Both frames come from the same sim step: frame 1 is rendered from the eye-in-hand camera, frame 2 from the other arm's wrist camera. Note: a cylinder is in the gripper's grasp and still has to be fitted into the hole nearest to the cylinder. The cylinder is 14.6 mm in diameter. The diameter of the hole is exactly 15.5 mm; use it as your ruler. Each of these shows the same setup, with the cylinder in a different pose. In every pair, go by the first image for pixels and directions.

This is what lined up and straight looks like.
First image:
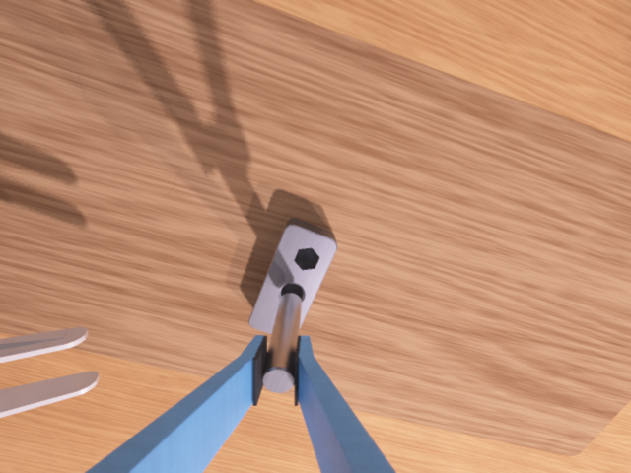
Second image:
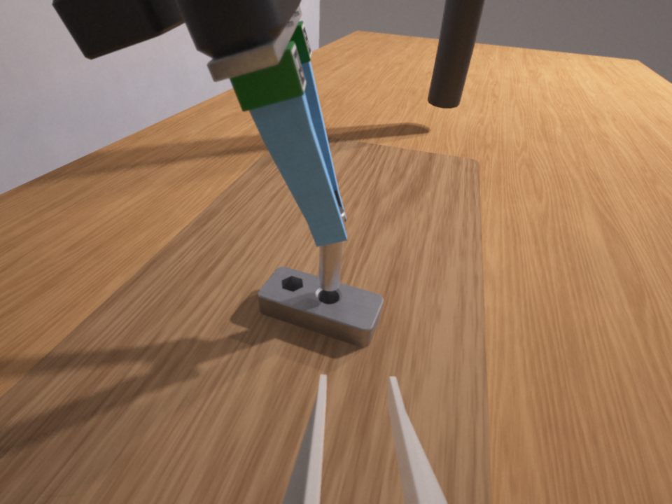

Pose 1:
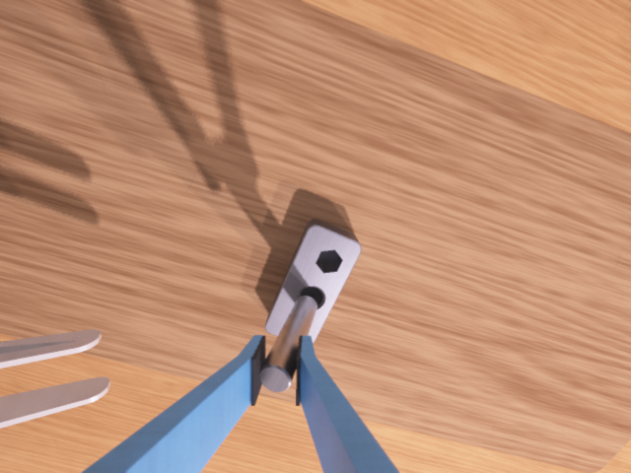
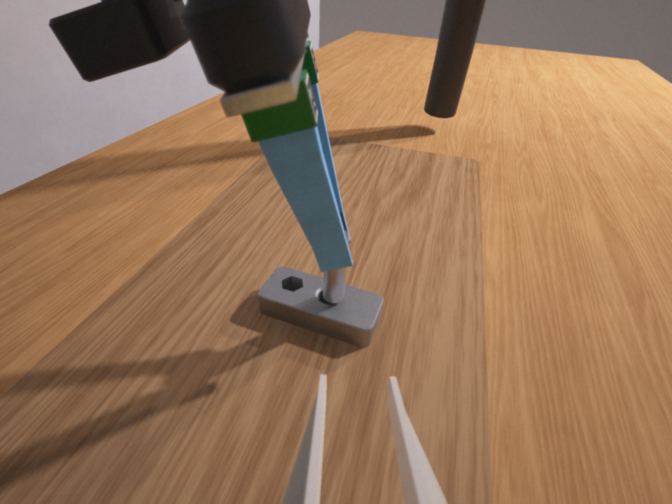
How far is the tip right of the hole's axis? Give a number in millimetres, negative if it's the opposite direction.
-3.1
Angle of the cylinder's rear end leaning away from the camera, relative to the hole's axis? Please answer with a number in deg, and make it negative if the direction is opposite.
0
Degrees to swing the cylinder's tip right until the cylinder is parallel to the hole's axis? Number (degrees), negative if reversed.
-12
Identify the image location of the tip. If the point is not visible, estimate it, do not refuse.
(306, 305)
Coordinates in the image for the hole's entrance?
(311, 298)
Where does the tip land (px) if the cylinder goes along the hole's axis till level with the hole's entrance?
(306, 302)

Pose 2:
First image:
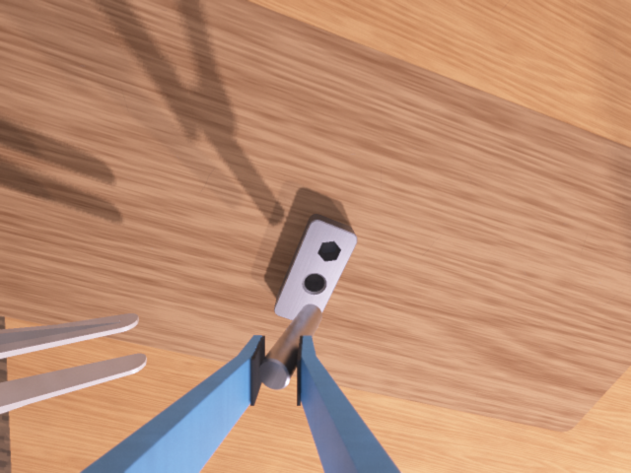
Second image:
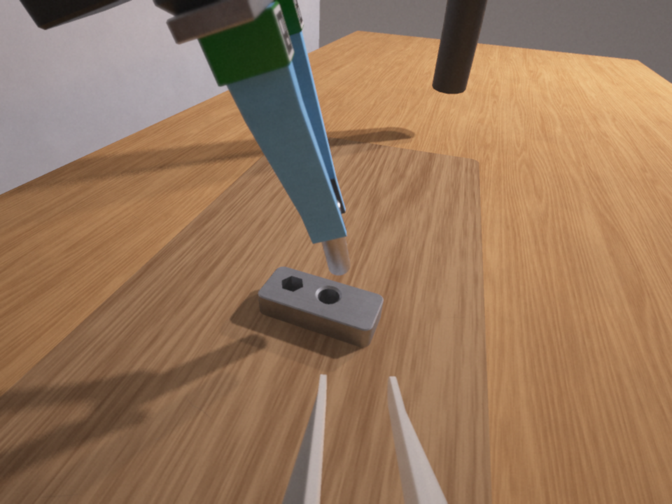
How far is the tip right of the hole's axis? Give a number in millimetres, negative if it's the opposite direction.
-2.4
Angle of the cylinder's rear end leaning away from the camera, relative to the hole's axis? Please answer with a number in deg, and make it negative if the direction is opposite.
-11
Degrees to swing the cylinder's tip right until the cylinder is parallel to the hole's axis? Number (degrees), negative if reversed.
-17
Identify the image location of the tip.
(311, 314)
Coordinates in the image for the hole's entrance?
(314, 284)
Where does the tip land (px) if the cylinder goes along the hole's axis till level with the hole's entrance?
(311, 291)
